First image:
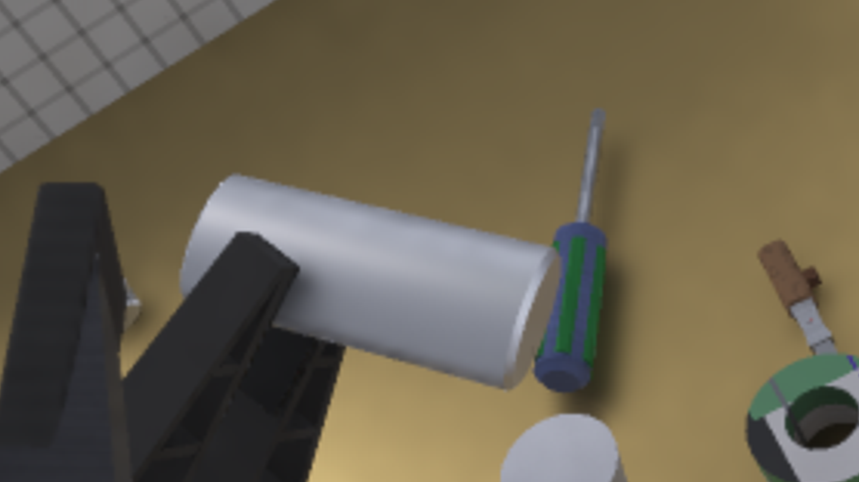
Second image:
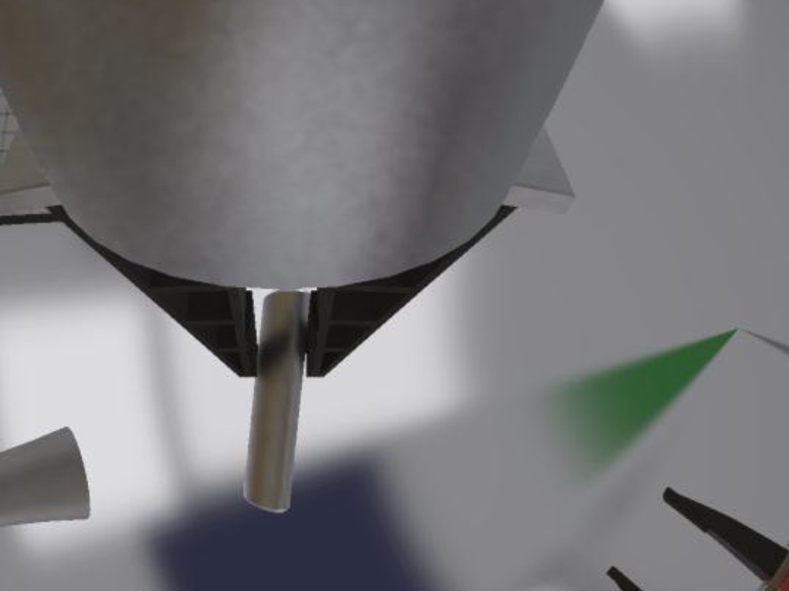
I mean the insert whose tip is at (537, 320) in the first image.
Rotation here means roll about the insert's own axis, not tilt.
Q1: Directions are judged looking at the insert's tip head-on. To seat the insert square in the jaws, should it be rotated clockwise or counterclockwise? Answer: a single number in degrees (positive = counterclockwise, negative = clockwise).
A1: 23
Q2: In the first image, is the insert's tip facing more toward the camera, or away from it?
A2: toward
